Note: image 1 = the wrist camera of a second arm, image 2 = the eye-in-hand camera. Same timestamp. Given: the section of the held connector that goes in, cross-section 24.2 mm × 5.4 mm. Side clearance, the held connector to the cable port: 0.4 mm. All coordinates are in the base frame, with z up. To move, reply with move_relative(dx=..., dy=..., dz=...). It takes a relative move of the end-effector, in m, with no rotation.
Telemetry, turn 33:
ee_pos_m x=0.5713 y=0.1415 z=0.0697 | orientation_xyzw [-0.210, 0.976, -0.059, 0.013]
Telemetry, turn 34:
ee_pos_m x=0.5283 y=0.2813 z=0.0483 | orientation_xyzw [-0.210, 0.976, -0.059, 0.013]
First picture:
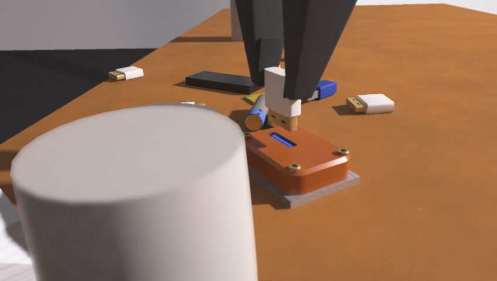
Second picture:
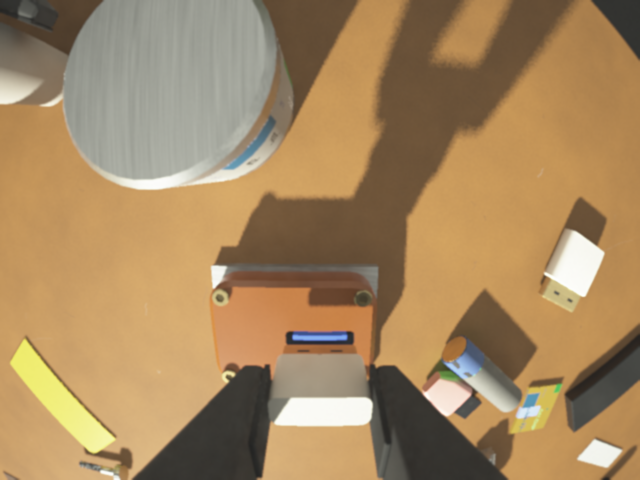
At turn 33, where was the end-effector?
x=0.5713 y=0.1415 z=0.0697
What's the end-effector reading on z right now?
0.0483 m
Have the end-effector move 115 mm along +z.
move_relative(dx=0.0000, dy=0.0000, dz=0.1150)
